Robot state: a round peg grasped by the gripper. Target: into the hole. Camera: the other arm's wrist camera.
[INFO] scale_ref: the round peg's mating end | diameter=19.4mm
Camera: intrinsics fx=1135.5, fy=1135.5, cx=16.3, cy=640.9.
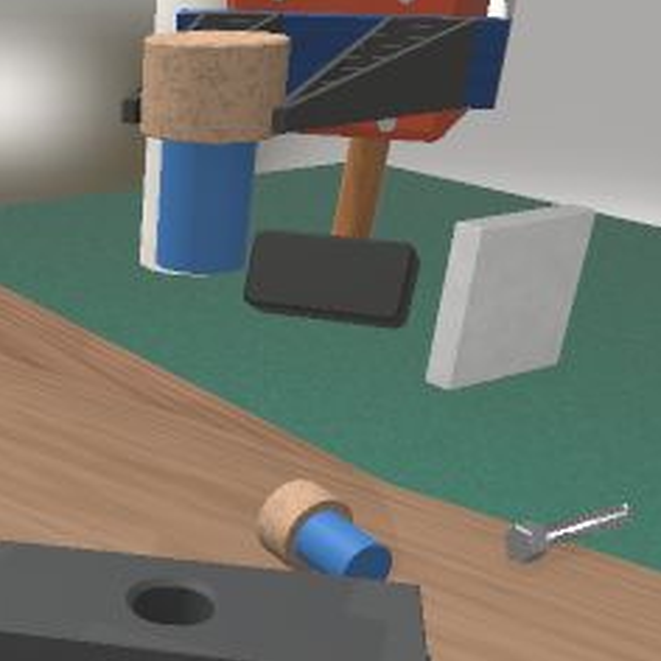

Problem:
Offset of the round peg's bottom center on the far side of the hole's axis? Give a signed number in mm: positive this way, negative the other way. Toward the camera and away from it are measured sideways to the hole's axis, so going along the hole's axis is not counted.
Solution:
0.7

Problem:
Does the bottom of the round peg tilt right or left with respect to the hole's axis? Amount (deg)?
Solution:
0°
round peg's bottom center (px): (200, 262)
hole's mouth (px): (173, 600)
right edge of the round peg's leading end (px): (245, 263)
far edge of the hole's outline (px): (175, 580)
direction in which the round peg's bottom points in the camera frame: [0.01, 0.84, 0.54]
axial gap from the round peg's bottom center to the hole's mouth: 84.8 mm
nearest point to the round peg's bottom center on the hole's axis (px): (200, 263)
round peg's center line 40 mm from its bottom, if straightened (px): (216, 55)
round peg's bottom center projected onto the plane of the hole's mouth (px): (173, 599)
